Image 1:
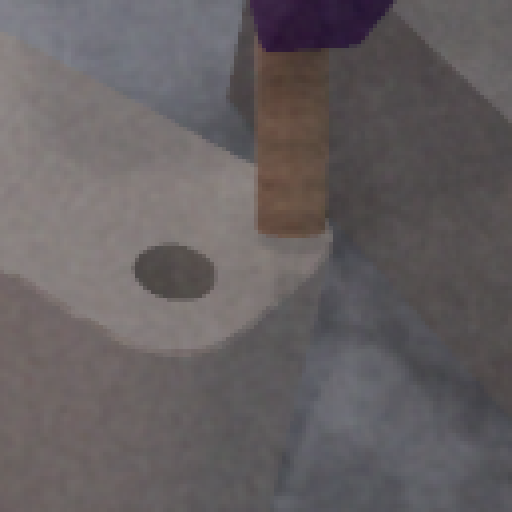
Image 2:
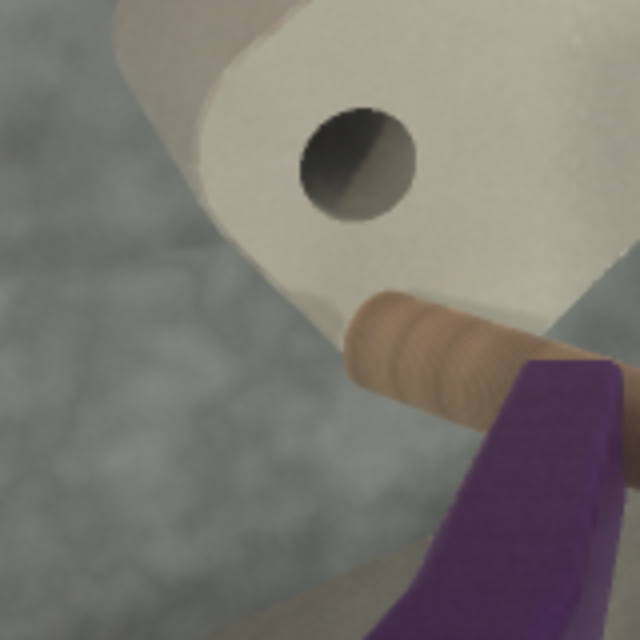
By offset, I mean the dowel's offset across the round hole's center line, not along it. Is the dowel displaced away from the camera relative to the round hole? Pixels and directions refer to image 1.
Yes

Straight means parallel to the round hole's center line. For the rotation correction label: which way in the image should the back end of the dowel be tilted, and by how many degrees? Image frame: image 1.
Right, 10.5°

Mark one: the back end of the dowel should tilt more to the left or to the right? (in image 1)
right

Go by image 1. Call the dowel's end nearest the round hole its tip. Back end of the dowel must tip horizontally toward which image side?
Right

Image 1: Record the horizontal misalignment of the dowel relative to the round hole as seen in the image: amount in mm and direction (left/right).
11 mm right

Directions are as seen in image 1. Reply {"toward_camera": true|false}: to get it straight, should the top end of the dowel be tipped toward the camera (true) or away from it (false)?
{"toward_camera": true}

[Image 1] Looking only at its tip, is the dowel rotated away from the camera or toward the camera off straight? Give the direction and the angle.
Toward the camera, 25.0°
